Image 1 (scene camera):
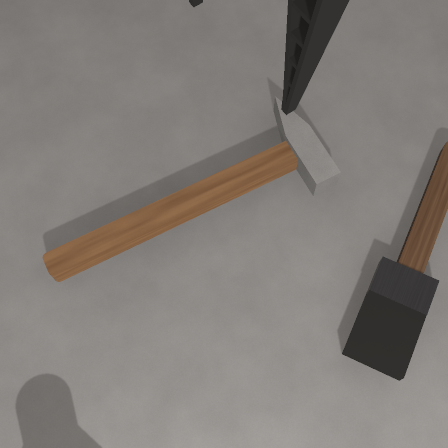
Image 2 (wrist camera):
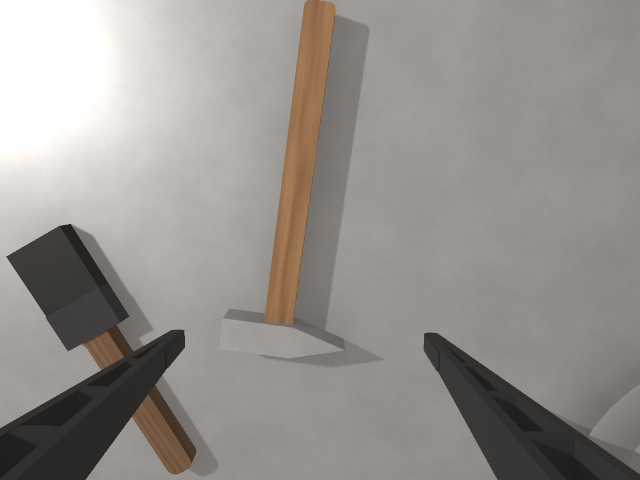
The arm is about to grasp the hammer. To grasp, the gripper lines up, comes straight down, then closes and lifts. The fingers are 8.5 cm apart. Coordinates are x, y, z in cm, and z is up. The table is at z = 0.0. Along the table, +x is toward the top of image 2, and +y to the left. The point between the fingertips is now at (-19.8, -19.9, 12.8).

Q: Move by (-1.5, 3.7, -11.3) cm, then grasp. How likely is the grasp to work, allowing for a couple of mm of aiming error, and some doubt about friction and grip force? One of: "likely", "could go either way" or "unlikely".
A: could go either way
